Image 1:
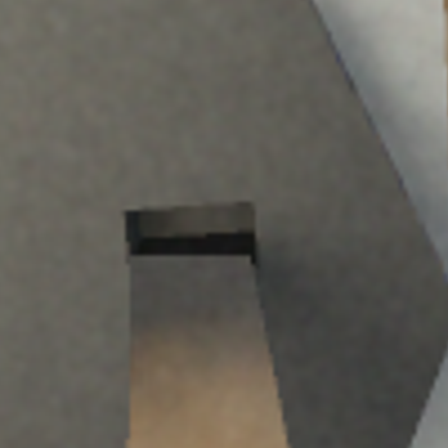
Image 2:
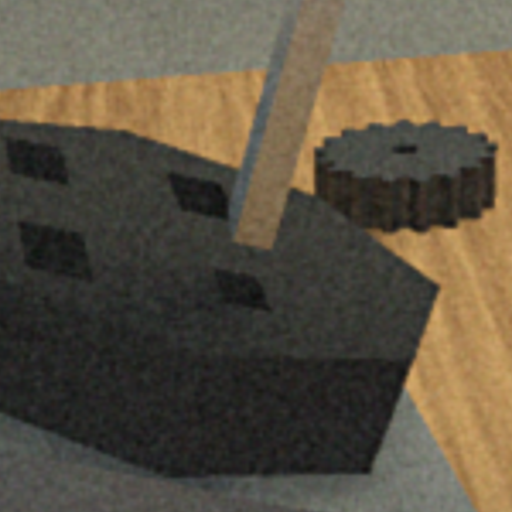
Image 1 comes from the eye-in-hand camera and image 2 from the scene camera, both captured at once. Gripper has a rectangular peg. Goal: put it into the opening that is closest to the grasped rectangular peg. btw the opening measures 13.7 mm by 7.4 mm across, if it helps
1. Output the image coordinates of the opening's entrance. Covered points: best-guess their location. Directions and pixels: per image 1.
[191, 240]

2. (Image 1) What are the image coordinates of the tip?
[189, 281]

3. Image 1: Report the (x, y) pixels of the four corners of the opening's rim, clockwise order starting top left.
[123, 210], [253, 201], [258, 269], [130, 278]

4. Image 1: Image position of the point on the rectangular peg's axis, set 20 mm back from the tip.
[196, 350]

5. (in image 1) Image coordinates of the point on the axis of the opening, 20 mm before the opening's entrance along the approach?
[183, 291]

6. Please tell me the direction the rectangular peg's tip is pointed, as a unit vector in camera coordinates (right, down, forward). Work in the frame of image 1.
[0.00, -0.33, 0.94]

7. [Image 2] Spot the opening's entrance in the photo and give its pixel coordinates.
[241, 289]

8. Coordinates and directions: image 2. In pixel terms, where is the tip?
[249, 228]

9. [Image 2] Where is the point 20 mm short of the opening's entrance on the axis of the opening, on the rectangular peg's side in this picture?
[282, 168]

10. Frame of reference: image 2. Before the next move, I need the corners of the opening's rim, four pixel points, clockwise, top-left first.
[211, 267], [256, 276], [273, 312], [226, 302]

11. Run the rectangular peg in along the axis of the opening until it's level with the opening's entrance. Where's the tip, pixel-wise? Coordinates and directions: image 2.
[230, 287]

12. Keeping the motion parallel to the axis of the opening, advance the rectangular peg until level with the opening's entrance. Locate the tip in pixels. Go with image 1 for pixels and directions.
[193, 257]

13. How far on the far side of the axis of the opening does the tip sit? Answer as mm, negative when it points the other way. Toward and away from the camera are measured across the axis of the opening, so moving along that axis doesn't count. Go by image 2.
-0.6

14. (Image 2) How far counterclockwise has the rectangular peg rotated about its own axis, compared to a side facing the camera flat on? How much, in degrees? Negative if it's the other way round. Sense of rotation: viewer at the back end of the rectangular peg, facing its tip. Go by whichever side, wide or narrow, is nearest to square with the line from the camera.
10

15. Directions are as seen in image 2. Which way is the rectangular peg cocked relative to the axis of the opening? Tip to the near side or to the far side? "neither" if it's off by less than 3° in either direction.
Far side

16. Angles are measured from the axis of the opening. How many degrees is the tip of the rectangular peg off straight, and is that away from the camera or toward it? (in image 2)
4°, away from the camera

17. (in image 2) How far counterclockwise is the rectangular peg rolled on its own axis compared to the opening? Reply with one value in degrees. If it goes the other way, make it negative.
-5

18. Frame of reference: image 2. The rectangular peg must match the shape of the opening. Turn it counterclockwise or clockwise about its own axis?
Counterclockwise

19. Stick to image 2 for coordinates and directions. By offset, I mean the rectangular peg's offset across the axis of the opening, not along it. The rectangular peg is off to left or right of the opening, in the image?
Left

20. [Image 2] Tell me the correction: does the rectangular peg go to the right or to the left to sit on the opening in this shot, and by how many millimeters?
To the right, 1.8 millimeters

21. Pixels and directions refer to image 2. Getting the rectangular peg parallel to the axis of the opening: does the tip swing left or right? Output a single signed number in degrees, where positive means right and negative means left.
-2

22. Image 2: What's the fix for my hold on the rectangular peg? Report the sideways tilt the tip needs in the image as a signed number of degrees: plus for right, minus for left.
-2°
